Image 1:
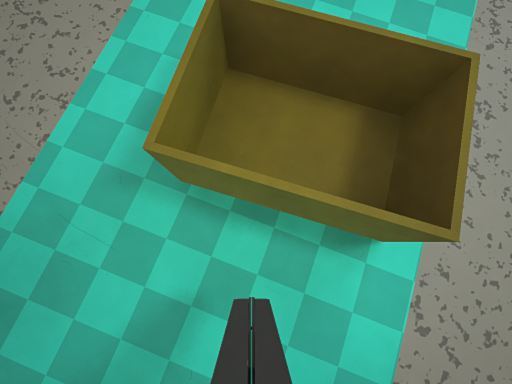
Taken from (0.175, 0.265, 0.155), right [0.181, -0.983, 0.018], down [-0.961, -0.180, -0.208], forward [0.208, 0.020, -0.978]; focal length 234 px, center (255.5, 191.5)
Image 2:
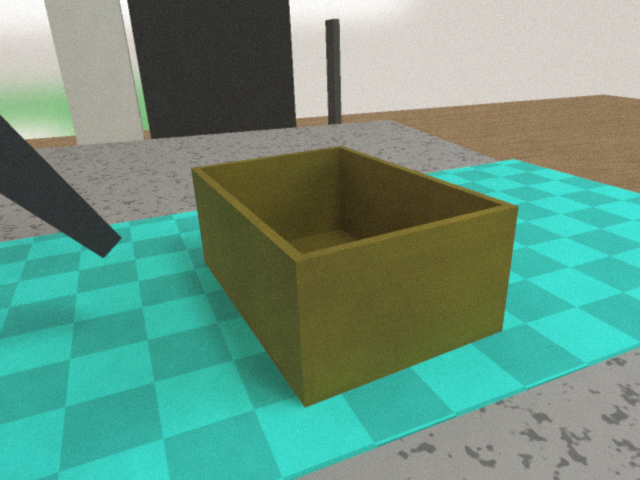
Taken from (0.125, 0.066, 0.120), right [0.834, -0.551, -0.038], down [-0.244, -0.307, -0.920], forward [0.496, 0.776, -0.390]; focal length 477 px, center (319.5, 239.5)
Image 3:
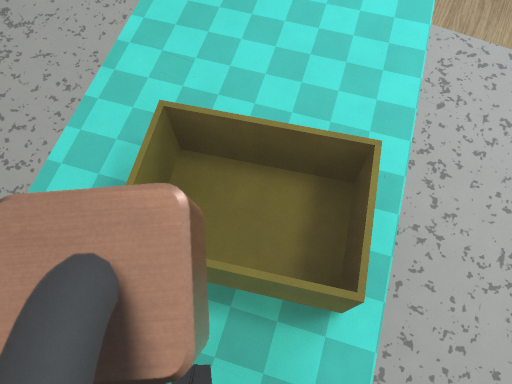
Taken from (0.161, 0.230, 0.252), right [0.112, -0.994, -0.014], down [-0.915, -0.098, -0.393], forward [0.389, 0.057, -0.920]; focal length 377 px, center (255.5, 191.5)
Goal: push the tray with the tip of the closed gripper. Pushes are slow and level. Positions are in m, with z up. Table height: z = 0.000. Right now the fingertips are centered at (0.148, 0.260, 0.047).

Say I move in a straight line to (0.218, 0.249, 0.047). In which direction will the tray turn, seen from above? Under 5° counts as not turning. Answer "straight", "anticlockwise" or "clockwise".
straight

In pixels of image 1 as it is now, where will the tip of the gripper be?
(301, 157)

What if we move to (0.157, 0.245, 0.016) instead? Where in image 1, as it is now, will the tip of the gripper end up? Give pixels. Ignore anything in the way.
(282, 280)

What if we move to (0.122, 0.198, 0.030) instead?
(371, 380)

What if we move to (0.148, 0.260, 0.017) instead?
(251, 291)

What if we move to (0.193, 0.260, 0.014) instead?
(265, 212)

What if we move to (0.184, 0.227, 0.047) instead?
(338, 236)

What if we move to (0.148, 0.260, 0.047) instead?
(252, 306)

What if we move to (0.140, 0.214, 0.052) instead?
(364, 353)
